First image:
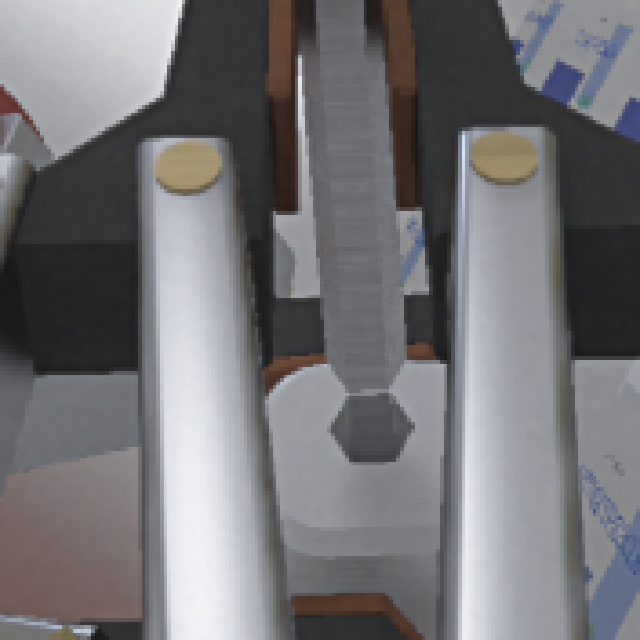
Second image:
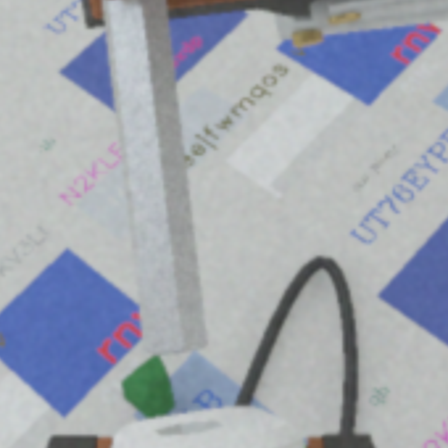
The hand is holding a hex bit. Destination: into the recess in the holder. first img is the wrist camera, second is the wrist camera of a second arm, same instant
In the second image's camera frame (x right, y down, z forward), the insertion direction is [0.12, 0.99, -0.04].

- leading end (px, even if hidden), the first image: [366, 363]
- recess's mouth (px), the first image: [371, 427]
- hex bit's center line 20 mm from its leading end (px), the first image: [356, 218]
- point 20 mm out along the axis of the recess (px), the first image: [361, 289]
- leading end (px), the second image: [176, 351]
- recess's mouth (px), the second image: [188, 428]
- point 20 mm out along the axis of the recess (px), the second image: [167, 258]
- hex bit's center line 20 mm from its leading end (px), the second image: [155, 182]
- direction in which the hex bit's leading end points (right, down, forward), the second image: [0.12, 0.99, -0.03]
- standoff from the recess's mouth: 9.1 mm
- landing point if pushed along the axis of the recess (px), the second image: [185, 428]
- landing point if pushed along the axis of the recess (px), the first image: [371, 424]
